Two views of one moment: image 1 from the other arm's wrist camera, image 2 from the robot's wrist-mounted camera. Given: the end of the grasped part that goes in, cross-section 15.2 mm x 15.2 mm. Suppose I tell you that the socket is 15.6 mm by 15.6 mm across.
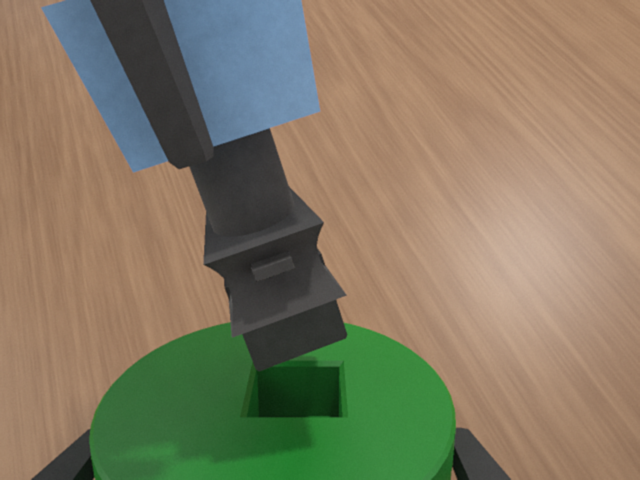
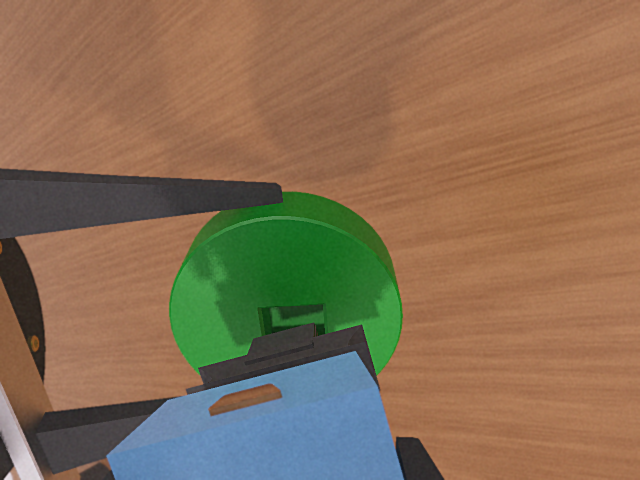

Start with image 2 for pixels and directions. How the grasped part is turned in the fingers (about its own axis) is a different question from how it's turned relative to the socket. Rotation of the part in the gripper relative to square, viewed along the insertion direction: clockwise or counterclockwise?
Counterclockwise
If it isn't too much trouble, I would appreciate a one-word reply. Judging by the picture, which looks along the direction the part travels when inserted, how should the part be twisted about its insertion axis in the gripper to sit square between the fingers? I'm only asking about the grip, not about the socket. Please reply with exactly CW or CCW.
CW
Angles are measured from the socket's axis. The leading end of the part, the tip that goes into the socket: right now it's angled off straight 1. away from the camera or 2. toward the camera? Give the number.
1
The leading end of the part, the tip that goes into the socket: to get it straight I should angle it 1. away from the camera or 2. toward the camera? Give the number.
2
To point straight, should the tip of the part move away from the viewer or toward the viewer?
toward
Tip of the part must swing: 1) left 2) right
1
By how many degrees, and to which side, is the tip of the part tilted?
2° to the right
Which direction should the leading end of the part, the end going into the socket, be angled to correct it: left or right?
left
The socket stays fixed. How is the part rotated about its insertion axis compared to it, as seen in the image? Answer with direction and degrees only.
counterclockwise 12 degrees
